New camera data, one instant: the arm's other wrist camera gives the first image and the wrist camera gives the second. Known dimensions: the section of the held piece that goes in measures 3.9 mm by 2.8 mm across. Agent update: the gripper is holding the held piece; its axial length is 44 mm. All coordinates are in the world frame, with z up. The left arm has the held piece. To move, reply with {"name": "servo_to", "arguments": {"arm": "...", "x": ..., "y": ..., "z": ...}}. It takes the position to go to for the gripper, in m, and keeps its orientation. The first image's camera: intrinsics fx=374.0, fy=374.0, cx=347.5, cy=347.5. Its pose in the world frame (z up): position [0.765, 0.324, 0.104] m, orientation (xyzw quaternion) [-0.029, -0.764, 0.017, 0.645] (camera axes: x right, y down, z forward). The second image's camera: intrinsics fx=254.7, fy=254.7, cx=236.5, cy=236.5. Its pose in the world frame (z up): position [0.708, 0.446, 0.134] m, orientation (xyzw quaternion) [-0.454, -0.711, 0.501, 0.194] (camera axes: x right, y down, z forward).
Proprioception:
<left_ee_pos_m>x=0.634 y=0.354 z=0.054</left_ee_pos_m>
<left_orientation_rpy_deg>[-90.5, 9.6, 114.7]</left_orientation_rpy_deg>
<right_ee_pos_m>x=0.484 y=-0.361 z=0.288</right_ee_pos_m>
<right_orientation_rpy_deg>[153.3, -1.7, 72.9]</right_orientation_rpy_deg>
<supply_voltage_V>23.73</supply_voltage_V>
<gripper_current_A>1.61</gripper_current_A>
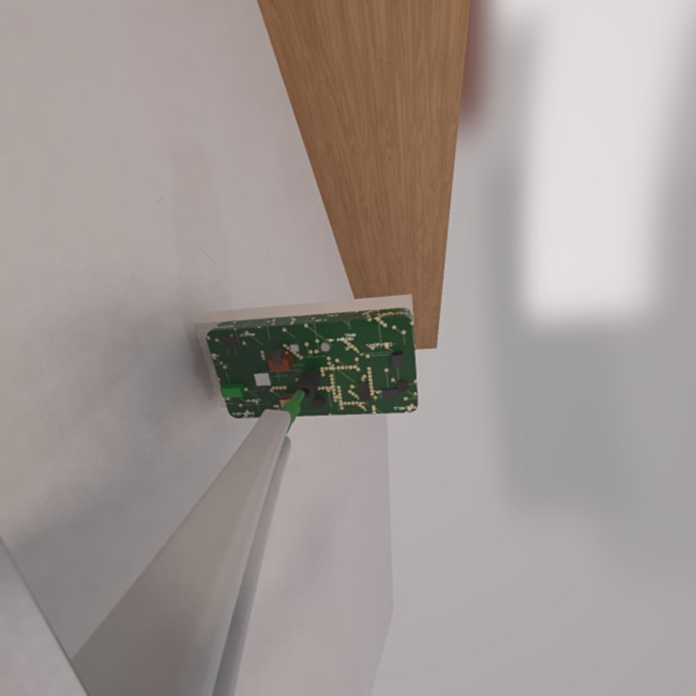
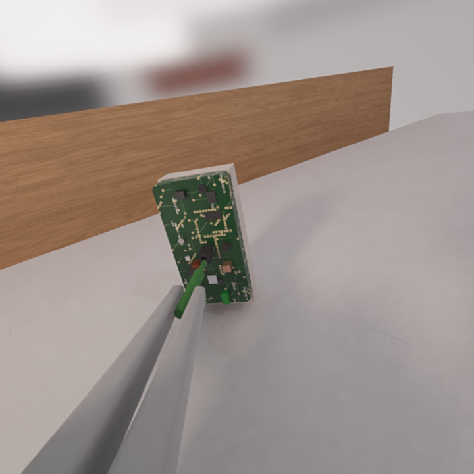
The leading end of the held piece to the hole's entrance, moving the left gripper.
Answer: {"name": "servo_to", "arguments": {"arm": "left", "x": 0.634, "y": 0.354, "z": 0.056}}
